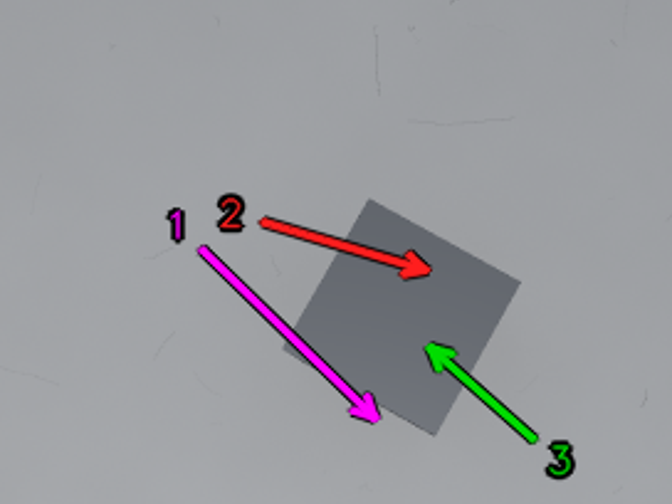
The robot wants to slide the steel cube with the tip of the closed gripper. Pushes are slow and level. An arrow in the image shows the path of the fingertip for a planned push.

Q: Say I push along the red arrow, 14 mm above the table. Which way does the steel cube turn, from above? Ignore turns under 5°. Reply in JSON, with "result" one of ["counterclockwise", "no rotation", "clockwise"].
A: {"result": "clockwise"}
